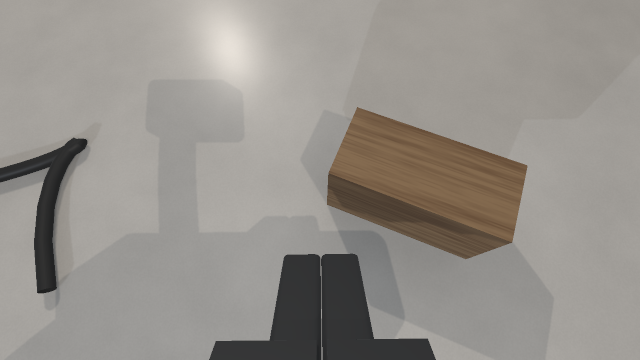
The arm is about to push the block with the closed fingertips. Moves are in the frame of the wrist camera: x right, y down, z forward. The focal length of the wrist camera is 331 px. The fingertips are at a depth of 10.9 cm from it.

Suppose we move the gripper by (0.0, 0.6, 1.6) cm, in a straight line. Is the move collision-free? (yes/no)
yes
